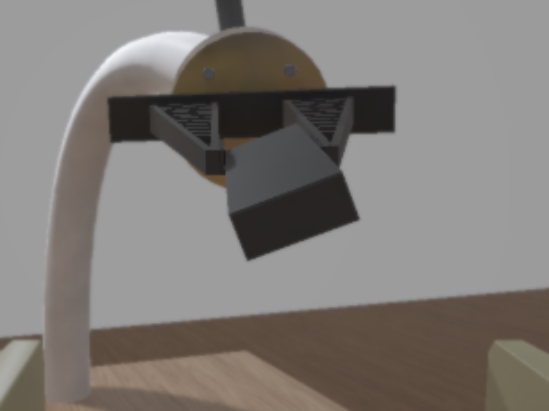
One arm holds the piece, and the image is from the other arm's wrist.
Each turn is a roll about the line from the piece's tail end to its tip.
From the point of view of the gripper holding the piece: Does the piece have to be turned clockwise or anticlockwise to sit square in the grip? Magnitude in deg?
19.5 degrees anticlockwise
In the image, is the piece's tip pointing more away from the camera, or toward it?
Toward
